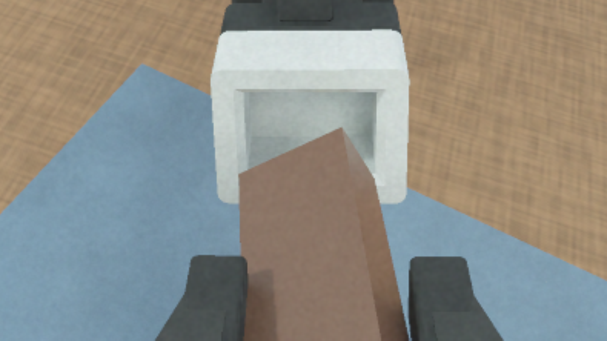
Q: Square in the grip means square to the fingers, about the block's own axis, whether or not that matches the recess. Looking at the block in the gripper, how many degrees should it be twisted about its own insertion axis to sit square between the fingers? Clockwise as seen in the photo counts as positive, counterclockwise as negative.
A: 26°
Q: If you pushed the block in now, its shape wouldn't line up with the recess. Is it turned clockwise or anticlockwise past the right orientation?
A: It's turned anticlockwise past it.
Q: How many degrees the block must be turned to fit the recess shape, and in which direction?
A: 26° clockwise
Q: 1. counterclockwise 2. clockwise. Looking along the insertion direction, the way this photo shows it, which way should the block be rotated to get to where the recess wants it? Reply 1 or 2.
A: 2
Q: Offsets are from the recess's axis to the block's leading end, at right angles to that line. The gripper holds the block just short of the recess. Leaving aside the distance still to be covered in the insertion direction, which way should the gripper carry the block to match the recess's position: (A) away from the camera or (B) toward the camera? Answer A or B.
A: A
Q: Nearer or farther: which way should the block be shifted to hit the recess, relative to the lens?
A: Farther
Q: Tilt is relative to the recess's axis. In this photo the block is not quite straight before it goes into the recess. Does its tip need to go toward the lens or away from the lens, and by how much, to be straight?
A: Away from the lens, 4°
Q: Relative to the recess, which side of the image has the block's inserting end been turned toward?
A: Left
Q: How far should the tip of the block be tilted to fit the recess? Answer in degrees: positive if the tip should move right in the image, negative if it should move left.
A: +6°
